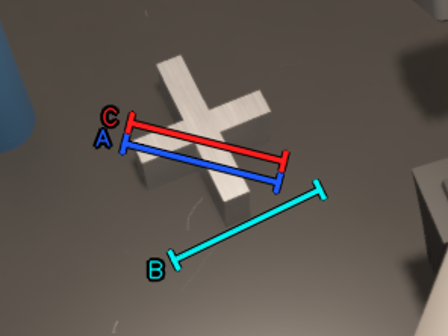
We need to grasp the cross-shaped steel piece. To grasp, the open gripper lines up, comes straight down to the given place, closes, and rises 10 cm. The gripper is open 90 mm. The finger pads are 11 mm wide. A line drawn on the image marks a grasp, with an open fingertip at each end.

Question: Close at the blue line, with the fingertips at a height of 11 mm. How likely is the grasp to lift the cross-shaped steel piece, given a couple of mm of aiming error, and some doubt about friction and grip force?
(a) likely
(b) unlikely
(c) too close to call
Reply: a
